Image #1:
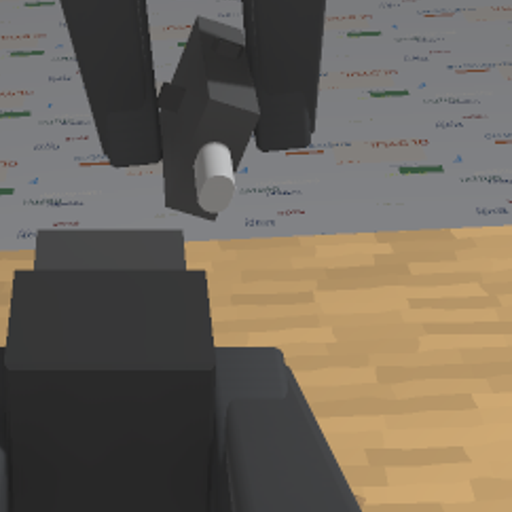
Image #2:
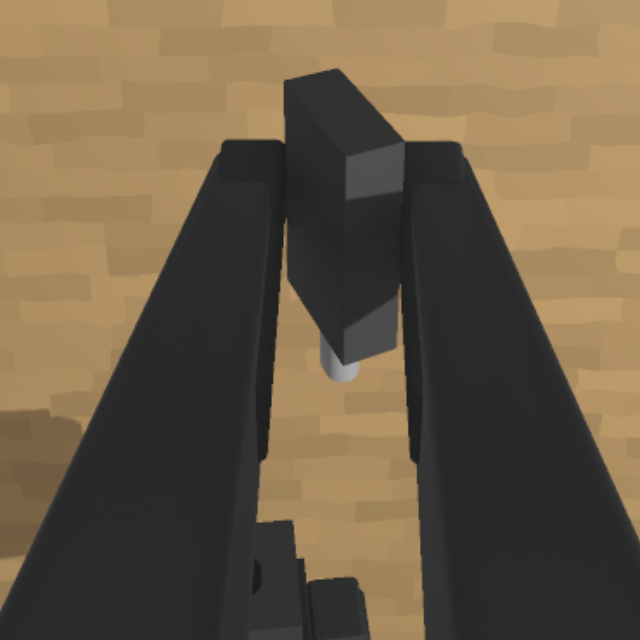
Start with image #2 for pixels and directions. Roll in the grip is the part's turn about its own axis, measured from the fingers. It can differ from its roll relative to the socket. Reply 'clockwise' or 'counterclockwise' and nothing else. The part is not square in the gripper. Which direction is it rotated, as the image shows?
counterclockwise
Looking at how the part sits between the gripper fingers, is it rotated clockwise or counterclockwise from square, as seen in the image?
Counterclockwise
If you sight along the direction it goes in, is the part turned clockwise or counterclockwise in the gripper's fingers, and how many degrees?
Counterclockwise, 26 degrees
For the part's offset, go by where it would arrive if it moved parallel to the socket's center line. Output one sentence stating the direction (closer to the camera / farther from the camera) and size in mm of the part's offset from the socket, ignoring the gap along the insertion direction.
The part is 5.1 mm farther from the camera.
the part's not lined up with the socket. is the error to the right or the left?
to the right
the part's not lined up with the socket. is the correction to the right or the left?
to the left
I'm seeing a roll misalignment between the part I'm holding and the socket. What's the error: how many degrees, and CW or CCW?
19° CCW
